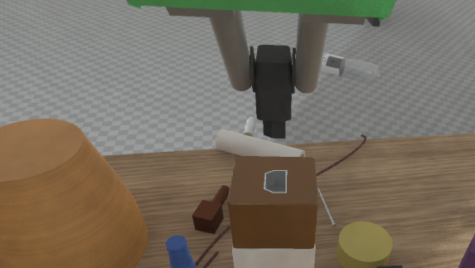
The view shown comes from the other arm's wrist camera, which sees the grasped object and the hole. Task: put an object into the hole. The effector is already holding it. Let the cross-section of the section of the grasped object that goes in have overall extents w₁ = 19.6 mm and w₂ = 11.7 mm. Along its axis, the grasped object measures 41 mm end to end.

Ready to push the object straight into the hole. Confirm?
Yes. It's lined up and straight, so push it straight in.
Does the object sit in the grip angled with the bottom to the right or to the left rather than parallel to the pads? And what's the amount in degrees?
right, 0.4 deg
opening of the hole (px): (275, 181)
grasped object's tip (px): (274, 128)
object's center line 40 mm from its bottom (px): (273, 56)
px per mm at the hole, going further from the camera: 1.1
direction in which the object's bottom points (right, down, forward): [-0.05, 0.73, 0.68]
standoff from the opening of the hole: 37.3 mm
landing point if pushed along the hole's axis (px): (275, 181)
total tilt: 0.2 deg
